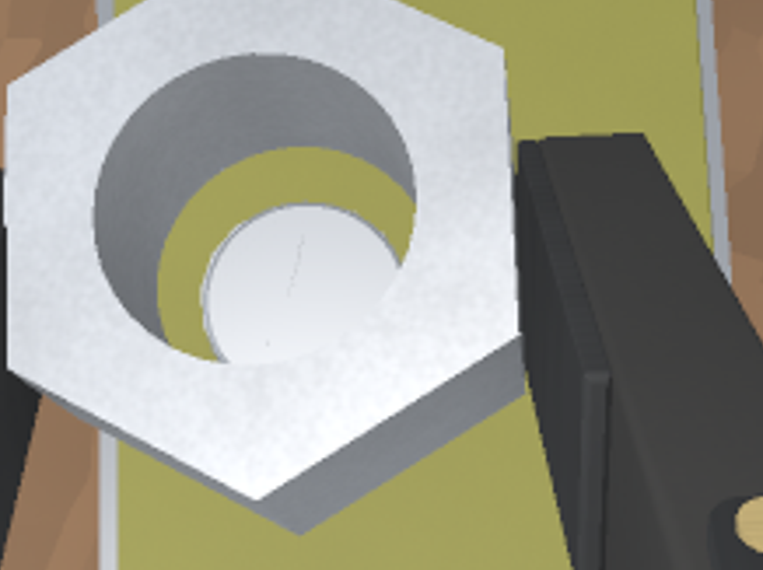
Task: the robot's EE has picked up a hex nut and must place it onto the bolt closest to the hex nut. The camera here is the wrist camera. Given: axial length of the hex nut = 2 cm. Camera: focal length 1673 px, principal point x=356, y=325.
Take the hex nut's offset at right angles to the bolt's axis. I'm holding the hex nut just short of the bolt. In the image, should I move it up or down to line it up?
up
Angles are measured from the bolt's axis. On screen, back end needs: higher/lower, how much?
Lower, 4°
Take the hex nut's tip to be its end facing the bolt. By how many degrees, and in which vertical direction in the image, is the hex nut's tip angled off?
4° down
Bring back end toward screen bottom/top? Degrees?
Toward screen bottom, 4°
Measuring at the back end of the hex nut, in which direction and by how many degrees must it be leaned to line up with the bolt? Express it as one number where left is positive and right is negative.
-7°
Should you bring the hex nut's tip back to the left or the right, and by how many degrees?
The left, 7°
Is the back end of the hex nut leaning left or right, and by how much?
Left, 7°
